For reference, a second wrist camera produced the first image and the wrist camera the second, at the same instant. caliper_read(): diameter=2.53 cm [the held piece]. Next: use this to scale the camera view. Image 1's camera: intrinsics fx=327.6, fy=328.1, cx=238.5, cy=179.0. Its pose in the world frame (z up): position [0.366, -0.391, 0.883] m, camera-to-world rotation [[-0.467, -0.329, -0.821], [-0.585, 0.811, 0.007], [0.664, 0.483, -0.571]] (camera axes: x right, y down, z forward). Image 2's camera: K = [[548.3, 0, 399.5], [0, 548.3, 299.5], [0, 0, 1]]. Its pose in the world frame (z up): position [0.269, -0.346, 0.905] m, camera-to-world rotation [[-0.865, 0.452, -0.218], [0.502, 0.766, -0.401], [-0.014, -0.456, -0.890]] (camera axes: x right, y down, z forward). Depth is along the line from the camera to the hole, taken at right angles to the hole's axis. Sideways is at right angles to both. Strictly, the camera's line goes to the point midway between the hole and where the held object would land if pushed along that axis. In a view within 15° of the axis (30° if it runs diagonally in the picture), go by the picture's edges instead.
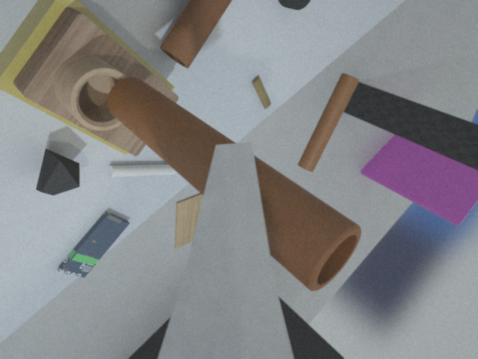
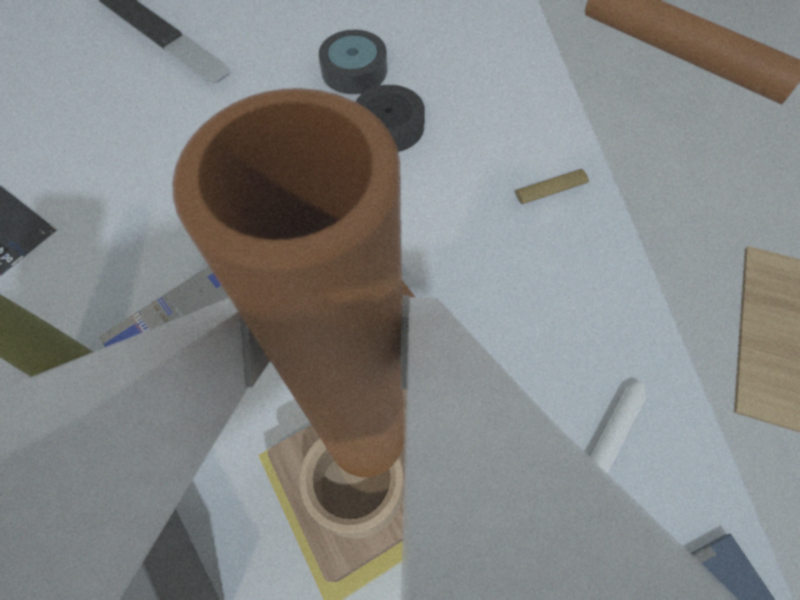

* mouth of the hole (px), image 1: [105, 100]
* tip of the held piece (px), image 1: [130, 100]
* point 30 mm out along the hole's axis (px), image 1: [132, 122]
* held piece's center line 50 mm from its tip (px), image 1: [179, 138]
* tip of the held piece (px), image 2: [366, 438]
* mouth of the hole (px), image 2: [351, 476]
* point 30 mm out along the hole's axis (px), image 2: [341, 458]
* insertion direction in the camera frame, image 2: [0.01, 0.46, 0.89]
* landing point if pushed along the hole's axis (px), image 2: [366, 439]
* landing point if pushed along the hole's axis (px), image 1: [128, 98]

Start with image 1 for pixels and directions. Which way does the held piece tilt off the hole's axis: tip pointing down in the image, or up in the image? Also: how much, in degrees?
up, 1.0°

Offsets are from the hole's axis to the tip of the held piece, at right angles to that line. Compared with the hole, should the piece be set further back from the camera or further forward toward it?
Further forward

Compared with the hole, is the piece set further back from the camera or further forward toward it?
Further back

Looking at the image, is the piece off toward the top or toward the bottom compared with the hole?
It's off toward the top of the image.

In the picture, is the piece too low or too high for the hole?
It's too high in the picture.

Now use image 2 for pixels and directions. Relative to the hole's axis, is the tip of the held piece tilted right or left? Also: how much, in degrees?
left, 0.3°

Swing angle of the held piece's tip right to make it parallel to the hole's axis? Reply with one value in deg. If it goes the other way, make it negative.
0.3
